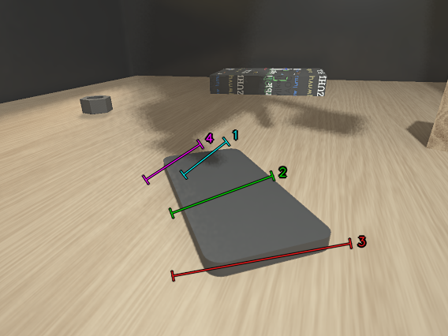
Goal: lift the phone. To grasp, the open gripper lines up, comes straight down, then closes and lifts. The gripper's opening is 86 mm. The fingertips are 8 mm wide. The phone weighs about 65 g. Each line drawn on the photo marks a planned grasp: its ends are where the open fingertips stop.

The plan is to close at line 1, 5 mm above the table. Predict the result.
A finger hits the phone on the way in.
